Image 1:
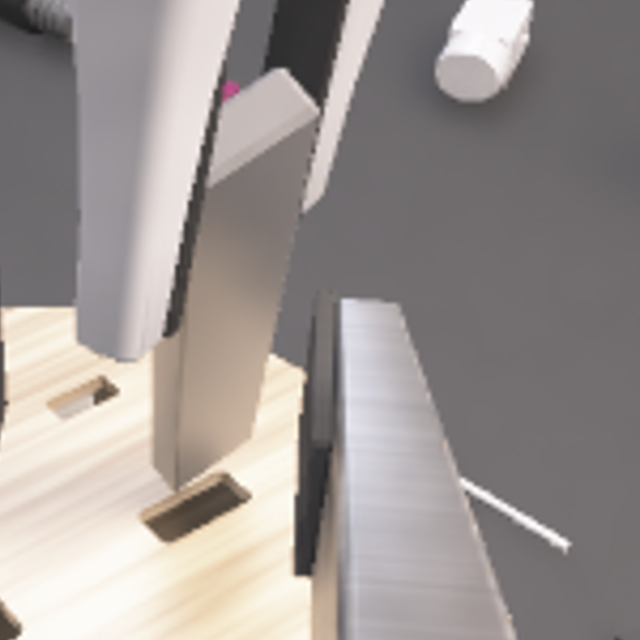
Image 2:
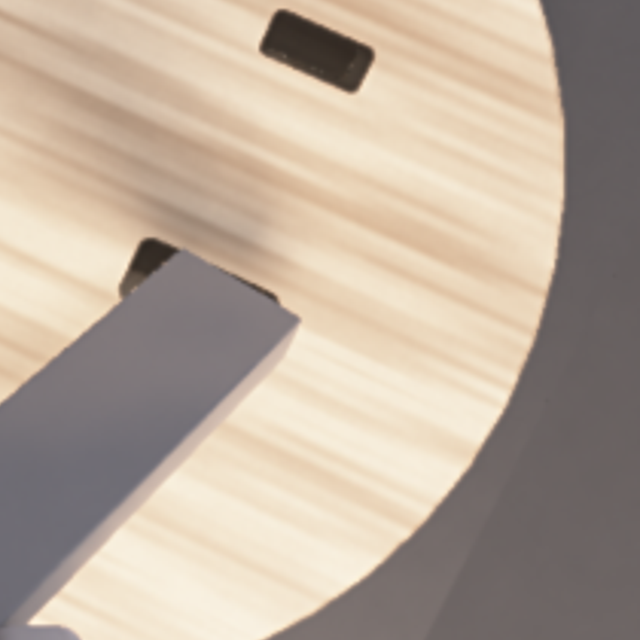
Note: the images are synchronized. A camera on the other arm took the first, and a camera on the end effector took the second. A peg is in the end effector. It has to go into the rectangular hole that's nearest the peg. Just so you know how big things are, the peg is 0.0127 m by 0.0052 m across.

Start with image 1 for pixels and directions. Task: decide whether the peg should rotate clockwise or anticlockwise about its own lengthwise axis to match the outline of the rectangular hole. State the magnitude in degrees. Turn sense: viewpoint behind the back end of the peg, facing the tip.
0°

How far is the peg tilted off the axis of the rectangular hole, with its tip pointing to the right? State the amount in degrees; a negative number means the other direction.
-1

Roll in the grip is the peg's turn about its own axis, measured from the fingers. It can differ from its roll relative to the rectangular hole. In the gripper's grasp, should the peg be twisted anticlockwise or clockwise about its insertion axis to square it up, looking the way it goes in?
Anticlockwise

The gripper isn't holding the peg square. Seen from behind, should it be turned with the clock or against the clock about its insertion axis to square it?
It should be turned against the clock.

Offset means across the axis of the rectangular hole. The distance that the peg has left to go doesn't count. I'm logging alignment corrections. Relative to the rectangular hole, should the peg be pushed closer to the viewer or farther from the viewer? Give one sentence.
It should be pushed closer to the viewer.

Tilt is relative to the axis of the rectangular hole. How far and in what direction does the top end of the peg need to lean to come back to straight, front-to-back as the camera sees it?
29° away from the camera

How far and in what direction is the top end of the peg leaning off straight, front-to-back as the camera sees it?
29° toward the camera
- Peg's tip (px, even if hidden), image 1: [201, 451]
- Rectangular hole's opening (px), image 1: [195, 506]
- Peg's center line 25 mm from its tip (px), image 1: [209, 385]
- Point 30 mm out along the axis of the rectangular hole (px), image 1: [200, 326]
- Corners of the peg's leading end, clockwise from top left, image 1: [155, 464], [228, 413], [247, 438], [174, 489]
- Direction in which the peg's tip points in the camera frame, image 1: [-0.02, 0.31, 0.95]
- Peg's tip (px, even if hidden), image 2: [235, 300]
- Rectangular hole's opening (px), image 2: [198, 297]
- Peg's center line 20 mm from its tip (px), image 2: [137, 392]
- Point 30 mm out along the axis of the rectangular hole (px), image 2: [196, 366]
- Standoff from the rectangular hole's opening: 7 mm
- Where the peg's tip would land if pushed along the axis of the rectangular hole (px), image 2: [234, 287]
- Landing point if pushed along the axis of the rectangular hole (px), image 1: [200, 487]

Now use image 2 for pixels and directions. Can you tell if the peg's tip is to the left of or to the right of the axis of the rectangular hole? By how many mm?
Right, 3 mm

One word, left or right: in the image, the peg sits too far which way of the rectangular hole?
right

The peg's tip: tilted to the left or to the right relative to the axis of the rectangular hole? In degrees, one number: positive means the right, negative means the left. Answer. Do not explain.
24

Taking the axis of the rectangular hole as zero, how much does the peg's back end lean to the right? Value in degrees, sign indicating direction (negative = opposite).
-24

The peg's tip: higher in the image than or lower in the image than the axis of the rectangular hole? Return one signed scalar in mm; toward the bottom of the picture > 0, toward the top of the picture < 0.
-1

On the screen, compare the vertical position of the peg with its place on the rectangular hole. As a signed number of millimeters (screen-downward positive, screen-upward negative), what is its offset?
-1 mm
